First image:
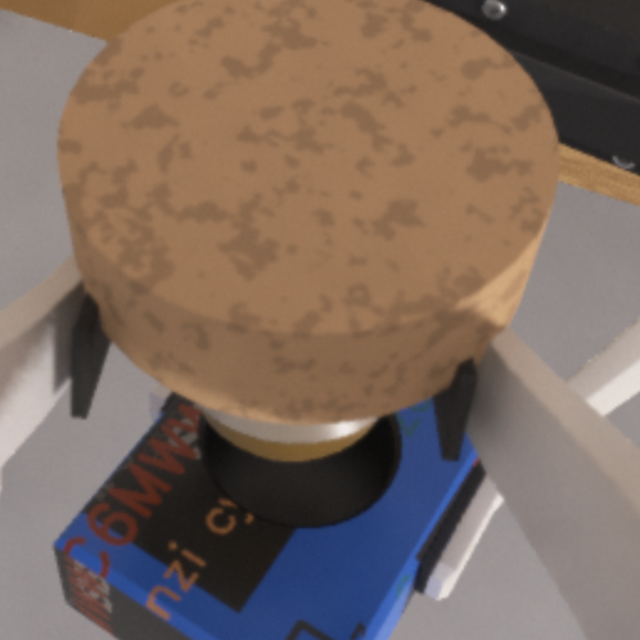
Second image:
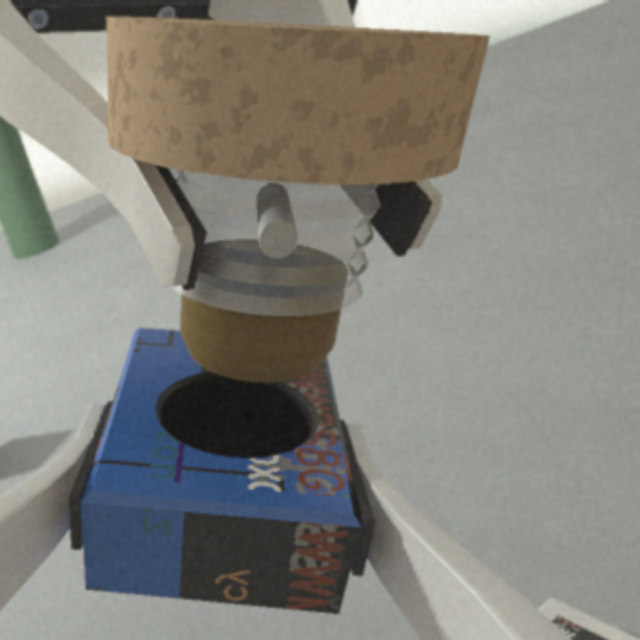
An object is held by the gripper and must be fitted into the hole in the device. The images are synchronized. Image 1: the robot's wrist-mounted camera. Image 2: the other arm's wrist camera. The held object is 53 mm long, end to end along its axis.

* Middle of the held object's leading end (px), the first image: (288, 387)
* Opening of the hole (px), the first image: (299, 434)
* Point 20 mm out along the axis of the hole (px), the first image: (309, 359)
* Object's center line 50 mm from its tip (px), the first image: (304, 146)
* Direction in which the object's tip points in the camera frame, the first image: [0.02, 0.64, 0.77]
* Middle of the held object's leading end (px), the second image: (254, 352)
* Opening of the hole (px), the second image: (236, 410)
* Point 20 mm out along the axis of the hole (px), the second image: (246, 316)
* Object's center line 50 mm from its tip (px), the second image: (290, 45)
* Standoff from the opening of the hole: 12.4 mm
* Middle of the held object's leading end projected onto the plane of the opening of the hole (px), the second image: (247, 408)
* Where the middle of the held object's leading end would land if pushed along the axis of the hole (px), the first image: (283, 432)

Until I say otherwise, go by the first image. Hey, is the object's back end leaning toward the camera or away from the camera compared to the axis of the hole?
Toward

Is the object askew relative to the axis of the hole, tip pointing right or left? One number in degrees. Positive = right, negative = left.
1

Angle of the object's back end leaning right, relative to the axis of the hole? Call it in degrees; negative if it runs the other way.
-1

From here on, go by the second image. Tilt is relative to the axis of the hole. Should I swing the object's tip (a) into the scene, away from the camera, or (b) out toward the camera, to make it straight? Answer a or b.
a

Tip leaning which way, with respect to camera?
Toward the camera.
